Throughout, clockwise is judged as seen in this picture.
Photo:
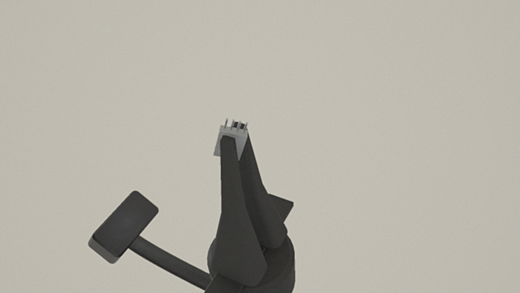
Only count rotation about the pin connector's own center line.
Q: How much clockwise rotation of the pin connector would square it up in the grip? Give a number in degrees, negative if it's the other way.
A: +25
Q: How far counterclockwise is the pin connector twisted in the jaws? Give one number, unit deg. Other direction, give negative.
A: +25
